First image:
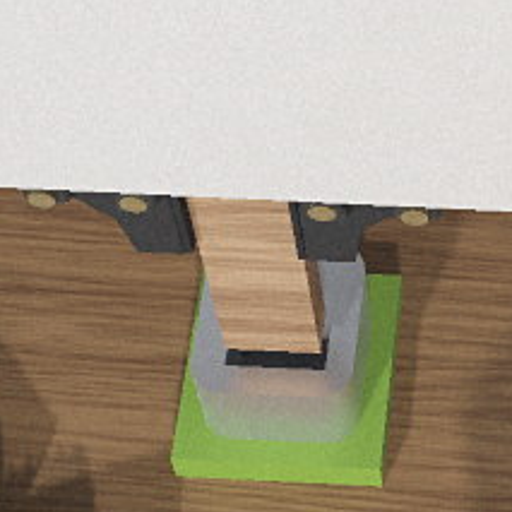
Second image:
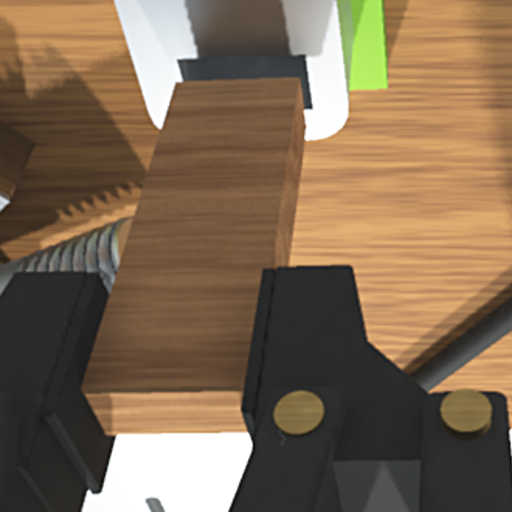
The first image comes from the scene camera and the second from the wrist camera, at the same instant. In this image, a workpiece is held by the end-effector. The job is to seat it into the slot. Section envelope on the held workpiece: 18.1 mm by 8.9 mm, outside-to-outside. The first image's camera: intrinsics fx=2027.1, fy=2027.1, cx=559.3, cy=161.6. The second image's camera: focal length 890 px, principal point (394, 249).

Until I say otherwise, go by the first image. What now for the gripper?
It's lined up and straight, so slide it straight in.
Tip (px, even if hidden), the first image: (276, 331)
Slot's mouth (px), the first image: (278, 344)
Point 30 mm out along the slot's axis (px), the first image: (260, 263)
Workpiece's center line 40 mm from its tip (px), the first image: (252, 219)
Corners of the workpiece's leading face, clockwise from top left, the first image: (234, 310), (323, 314), (318, 352), (228, 347)
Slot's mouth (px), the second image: (246, 85)
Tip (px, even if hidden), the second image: (243, 102)
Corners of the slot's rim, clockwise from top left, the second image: (176, 58), (305, 54), (313, 110), (191, 113)
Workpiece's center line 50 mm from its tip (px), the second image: (182, 384)
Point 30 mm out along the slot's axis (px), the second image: (216, 224)
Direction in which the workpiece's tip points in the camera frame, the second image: [0.02, -0.73, 0.68]
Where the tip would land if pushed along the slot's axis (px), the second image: (247, 83)
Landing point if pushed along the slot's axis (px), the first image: (278, 343)
